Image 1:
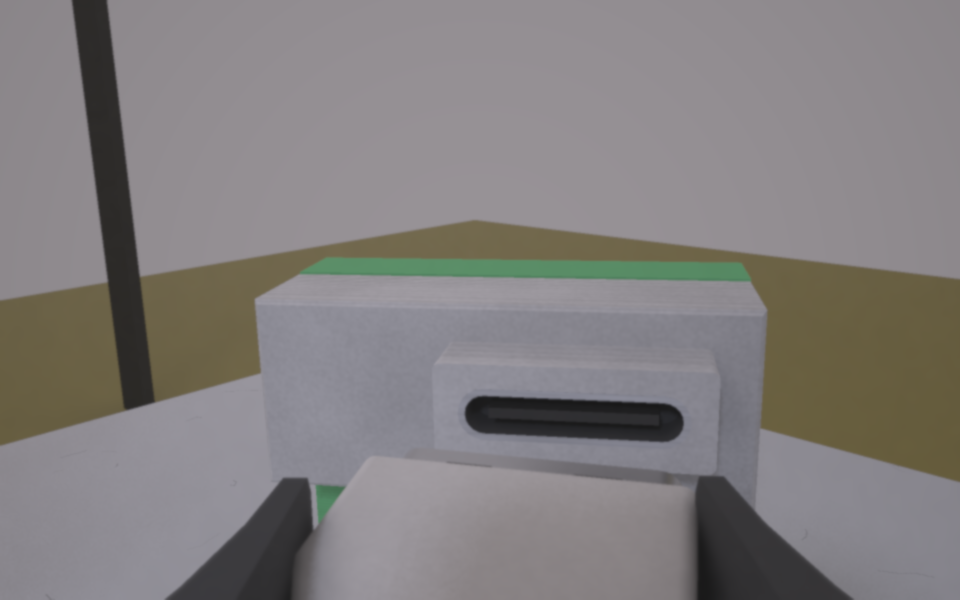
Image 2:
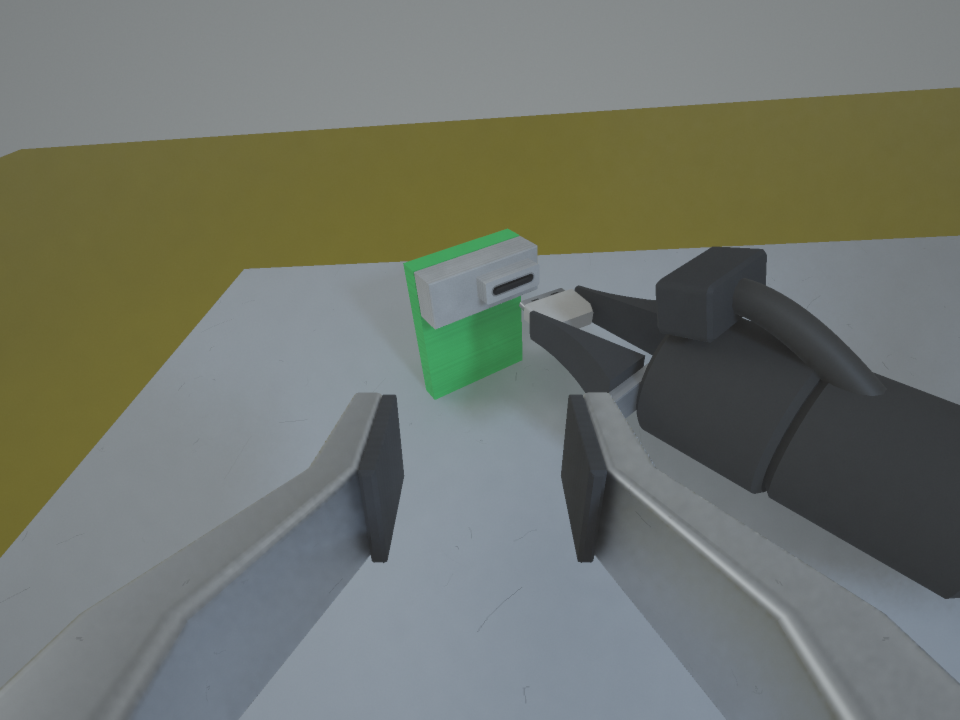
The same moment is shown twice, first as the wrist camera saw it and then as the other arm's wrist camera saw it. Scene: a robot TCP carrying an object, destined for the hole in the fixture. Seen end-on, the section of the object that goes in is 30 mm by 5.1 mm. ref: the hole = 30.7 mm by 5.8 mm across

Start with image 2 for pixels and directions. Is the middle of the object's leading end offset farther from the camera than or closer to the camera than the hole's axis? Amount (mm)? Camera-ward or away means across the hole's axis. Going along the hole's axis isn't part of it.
Closer, 5 mm

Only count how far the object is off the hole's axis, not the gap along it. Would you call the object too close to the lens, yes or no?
Yes

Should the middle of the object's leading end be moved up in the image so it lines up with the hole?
No

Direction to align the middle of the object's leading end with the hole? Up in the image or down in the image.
Down
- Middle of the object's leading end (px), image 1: (537, 478)
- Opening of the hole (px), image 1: (571, 418)
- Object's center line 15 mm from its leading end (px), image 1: (507, 564)
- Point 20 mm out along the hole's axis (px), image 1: (559, 481)
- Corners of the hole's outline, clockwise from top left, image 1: (466, 394), (682, 403), (681, 443), (467, 432)
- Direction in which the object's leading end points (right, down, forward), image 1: [0.24, -0.31, 0.92]
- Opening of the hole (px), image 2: (513, 284)
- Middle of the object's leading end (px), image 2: (541, 297)
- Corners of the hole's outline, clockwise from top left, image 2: (492, 287), (533, 272), (533, 280), (493, 296)
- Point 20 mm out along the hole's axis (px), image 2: (532, 297)
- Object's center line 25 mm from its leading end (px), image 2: (566, 320)
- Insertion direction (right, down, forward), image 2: [-0.53, -0.50, 0.69]
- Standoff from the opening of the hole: 30 mm
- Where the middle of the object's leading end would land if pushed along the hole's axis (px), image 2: (511, 277)
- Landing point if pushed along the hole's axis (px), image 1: (561, 383)
